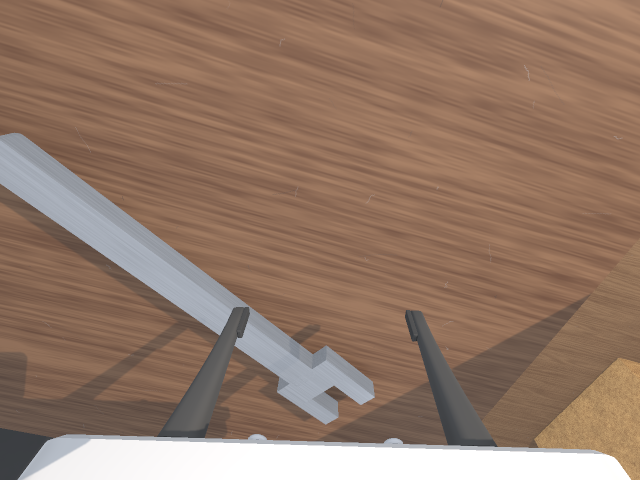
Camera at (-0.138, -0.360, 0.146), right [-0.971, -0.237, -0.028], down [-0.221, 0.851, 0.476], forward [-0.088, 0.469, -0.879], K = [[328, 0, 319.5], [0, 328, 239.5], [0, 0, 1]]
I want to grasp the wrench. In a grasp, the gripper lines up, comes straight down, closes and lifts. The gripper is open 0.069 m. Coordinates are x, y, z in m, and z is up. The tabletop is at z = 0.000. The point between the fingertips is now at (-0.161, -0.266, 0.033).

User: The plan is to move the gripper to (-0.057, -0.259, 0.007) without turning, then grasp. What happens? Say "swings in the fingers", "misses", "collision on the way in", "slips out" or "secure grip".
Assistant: swings in the fingers
